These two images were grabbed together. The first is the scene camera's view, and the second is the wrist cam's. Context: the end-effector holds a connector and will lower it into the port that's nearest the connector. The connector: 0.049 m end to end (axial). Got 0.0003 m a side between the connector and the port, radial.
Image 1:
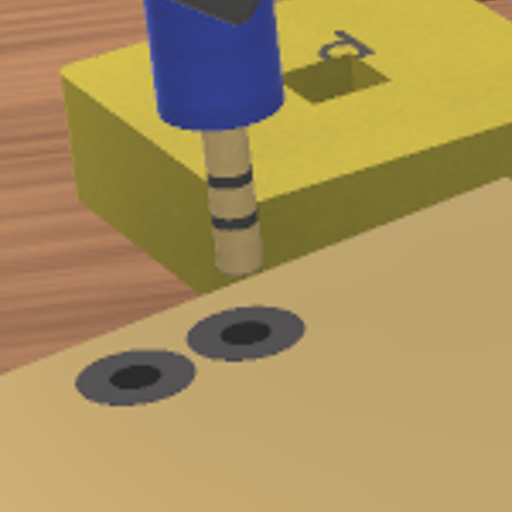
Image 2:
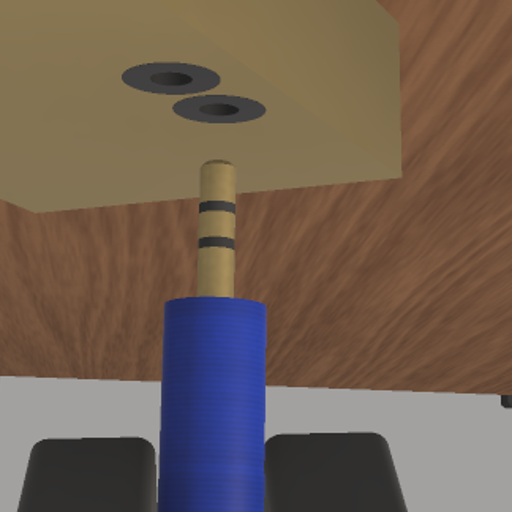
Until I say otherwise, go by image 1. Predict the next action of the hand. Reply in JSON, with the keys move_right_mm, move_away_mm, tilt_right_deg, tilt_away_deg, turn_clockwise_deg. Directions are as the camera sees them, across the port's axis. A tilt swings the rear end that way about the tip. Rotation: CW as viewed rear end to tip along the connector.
{"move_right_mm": -0.2, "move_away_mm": 0.0, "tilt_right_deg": 0, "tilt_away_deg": 0, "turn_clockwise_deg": 0}
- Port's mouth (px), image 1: (245,333)
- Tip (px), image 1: (241,270)
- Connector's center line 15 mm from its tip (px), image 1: (219,92)
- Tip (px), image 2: (218,163)
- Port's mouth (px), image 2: (219,109)
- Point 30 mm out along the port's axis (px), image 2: (212,419)
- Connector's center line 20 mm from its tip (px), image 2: (213,369)
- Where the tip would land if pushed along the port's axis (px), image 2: (219,110)
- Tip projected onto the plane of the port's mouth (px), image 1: (248,333)
